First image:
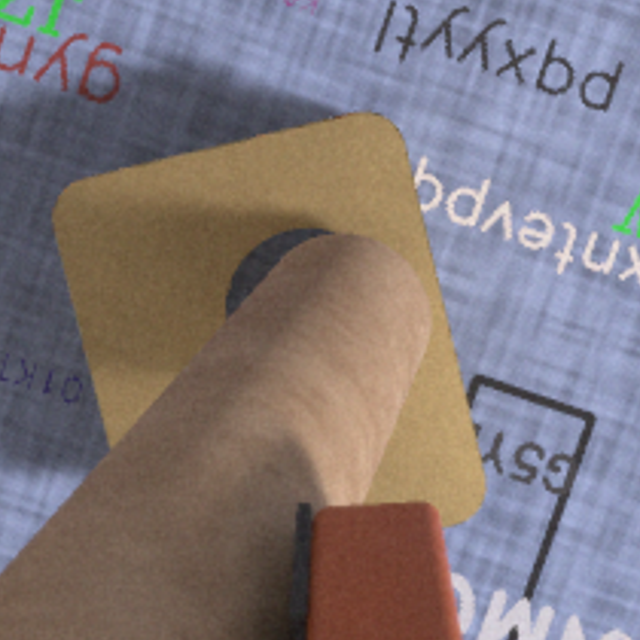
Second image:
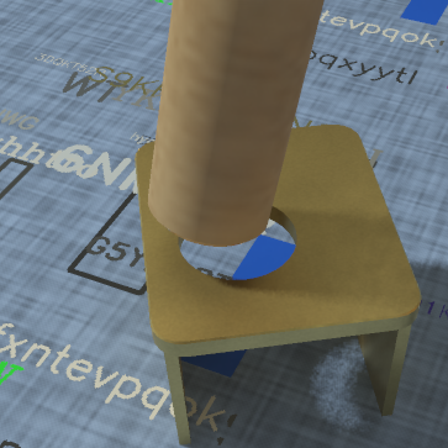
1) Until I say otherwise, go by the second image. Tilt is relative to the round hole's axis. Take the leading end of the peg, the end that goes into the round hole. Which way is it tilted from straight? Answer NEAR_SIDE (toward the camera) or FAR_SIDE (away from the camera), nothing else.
NEAR_SIDE

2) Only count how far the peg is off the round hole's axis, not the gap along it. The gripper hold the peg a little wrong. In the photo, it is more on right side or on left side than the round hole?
Left side

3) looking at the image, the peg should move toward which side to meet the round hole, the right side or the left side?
the right side

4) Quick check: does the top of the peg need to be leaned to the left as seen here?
Yes.

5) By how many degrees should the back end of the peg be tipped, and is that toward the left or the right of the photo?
12.9°, toward the left.
